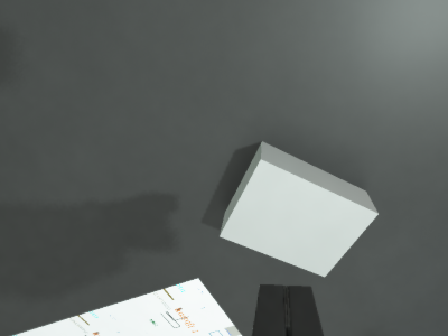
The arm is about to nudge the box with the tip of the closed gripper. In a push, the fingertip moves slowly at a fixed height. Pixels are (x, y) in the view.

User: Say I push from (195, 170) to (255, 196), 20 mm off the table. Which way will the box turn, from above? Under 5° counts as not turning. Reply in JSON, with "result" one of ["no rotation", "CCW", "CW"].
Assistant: {"result": "no rotation"}
